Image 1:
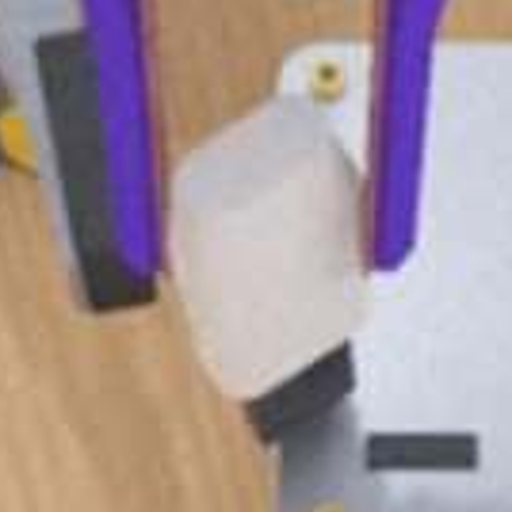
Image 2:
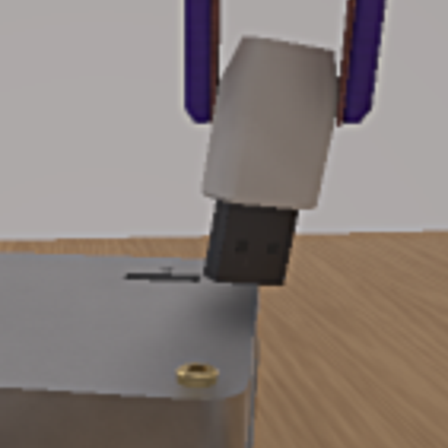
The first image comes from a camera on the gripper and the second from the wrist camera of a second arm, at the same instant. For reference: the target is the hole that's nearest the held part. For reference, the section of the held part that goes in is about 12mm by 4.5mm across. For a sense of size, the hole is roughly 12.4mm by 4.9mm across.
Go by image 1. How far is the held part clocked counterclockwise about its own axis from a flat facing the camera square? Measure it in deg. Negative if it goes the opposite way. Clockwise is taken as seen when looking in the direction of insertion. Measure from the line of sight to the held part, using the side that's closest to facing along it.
21

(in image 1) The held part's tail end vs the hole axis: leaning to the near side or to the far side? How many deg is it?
Near side, 4 degrees

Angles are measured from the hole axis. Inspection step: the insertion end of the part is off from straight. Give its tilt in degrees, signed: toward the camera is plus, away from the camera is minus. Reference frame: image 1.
-4°

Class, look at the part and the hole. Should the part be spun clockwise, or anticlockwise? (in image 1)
clockwise

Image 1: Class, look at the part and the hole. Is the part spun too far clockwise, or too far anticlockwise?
anticlockwise

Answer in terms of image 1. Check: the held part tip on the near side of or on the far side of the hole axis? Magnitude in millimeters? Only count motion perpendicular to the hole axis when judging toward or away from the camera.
Far side, 4 mm

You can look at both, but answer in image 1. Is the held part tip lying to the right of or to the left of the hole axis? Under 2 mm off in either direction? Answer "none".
Left

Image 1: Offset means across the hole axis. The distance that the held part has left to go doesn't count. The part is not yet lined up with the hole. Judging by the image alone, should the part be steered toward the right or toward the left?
Toward the right

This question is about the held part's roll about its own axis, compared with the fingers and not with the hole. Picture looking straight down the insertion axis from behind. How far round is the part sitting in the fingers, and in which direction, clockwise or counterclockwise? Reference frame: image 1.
31° counterclockwise

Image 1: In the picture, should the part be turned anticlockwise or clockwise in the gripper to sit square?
clockwise

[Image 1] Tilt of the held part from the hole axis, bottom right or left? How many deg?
Right, 7 degrees

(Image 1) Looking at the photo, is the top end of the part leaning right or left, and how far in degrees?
Left, 7°
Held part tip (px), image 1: (301,405)
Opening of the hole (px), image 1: (421,452)
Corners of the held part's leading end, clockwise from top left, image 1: (243,419), (337,358), (359,390), (264,451)
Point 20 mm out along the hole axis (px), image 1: (445,317)
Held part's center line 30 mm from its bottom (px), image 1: (259,192)
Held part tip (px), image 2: (243,281)
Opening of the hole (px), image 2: (162,277)
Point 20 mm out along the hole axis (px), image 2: (164,149)
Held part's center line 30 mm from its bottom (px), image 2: (282,74)
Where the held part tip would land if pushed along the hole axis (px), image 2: (242,287)
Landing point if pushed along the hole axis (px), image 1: (301,411)
